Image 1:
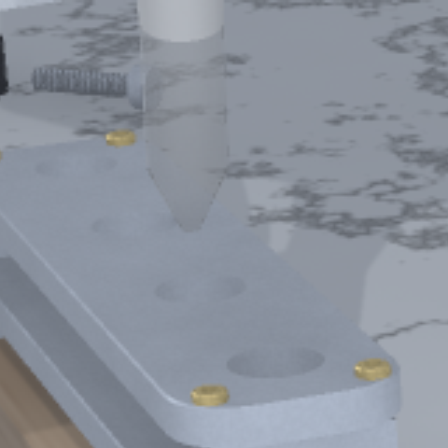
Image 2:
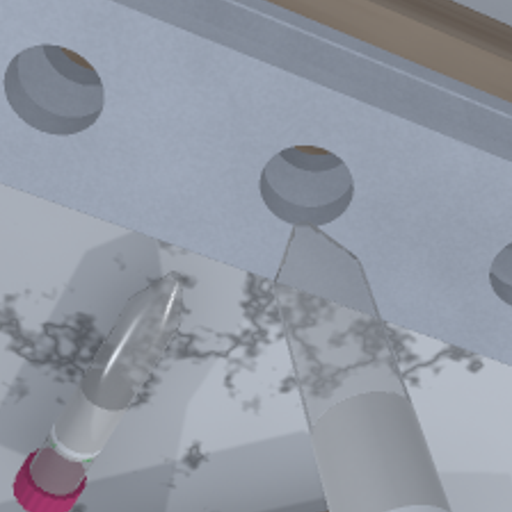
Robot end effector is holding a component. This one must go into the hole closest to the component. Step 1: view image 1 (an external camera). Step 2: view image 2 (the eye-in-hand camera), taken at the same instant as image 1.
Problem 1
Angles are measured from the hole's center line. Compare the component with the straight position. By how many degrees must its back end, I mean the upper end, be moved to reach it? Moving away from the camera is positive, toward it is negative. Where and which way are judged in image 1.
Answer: +18°

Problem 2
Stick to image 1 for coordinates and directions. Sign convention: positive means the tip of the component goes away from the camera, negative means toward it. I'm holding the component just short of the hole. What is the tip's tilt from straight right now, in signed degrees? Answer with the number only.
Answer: 18
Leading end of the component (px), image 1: (190, 226)
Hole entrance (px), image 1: (200, 288)
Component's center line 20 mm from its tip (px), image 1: (185, 119)
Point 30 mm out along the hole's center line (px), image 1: (185, 106)
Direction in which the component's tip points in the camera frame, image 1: [-0.07, 0.75, 0.66]
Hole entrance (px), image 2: (306, 187)
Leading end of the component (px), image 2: (302, 228)
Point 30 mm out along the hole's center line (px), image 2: (290, 298)
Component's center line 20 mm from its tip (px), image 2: (331, 323)
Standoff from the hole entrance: 0.0107 m
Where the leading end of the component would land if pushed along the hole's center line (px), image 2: (307, 193)
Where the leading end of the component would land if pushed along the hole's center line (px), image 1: (196, 290)

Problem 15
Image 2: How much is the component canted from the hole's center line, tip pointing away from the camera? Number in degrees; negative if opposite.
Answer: -7

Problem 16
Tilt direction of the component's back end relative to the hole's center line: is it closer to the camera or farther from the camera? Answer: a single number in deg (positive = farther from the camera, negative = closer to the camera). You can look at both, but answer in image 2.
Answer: +7
